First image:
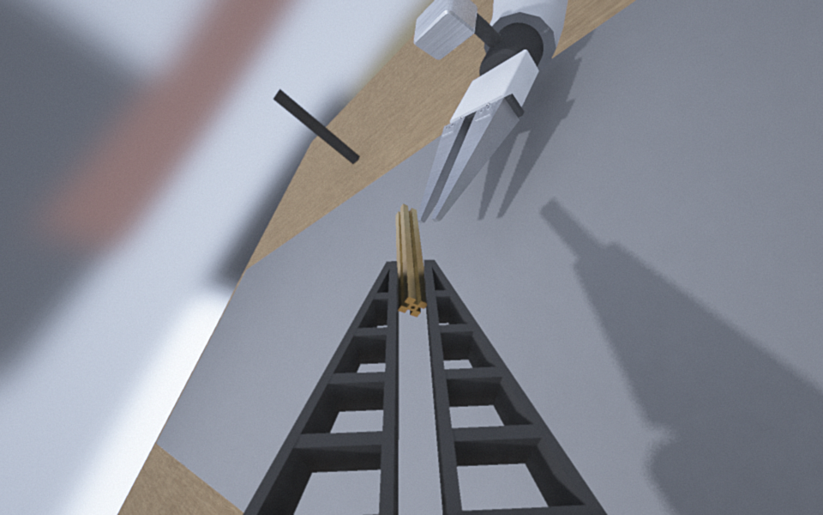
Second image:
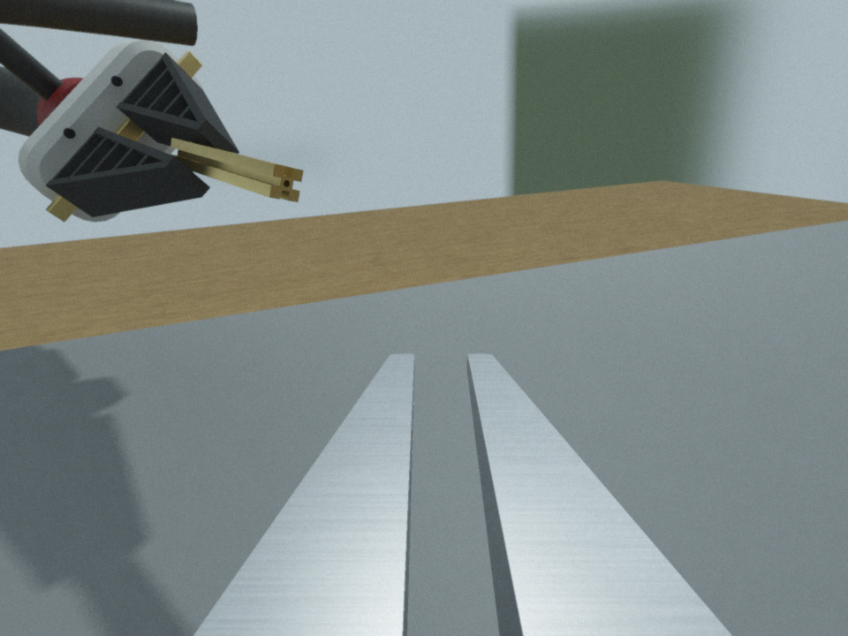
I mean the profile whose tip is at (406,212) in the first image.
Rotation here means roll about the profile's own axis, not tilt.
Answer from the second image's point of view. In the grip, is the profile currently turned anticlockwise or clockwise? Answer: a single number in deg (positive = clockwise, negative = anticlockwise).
-31
